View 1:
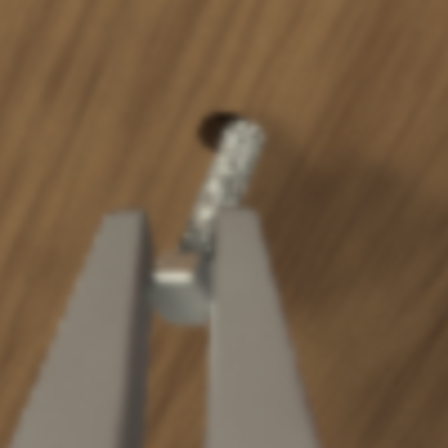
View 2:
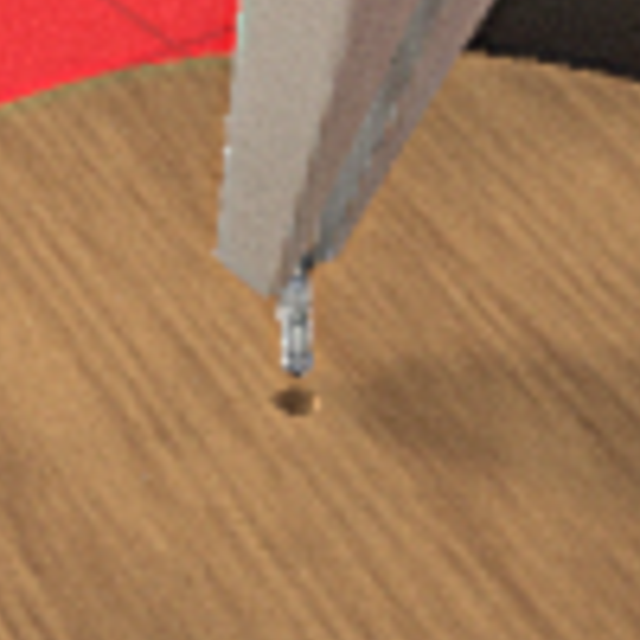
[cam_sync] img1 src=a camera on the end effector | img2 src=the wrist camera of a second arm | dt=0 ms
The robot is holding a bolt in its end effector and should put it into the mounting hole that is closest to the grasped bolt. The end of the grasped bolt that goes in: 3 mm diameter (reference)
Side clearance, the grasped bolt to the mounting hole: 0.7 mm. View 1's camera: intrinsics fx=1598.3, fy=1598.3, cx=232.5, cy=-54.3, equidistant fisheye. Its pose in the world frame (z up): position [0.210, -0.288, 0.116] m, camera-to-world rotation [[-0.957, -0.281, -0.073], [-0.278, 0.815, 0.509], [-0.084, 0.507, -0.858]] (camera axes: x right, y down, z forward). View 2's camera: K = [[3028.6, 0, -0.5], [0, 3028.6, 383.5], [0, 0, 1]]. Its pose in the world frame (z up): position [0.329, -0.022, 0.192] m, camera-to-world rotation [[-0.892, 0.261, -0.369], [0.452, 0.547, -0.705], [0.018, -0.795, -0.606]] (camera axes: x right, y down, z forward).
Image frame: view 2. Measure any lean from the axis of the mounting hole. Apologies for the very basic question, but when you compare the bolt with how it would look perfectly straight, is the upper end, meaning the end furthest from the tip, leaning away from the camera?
No
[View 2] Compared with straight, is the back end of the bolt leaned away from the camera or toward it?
Toward the camera
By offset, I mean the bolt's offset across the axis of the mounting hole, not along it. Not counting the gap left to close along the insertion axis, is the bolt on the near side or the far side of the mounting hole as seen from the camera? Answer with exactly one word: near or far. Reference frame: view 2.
far
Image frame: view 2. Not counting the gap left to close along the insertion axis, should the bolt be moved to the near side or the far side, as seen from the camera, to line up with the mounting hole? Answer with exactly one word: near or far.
near
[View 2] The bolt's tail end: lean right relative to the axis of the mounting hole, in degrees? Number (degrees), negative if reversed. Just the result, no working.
-6
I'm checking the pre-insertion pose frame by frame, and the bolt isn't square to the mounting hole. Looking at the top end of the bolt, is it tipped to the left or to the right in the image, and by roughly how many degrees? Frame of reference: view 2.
To the left, about 6°
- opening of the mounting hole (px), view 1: (225, 133)
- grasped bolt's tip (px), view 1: (245, 135)
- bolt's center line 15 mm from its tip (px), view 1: (194, 262)
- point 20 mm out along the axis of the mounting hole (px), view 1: (199, 307)
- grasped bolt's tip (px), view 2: (297, 366)
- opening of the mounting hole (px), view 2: (295, 401)
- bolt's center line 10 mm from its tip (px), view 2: (294, 289)
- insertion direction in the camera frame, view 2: [-0.02, 0.80, 0.61]
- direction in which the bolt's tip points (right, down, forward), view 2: [0.10, 0.72, 0.69]
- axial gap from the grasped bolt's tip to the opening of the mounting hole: 2.4 mm
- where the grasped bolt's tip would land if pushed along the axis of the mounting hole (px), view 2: (295, 386)
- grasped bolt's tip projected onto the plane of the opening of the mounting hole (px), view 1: (247, 117)
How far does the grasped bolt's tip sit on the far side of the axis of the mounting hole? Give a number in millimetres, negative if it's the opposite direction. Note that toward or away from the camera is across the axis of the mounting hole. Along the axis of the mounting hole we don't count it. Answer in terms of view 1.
-1.9
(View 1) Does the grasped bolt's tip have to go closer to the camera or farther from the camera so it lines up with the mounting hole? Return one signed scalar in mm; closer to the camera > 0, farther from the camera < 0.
-1.9
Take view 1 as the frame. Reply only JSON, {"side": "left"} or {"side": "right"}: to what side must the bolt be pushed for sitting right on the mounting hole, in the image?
{"side": "left"}
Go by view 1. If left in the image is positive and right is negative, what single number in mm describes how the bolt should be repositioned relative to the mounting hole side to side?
+1.6 mm
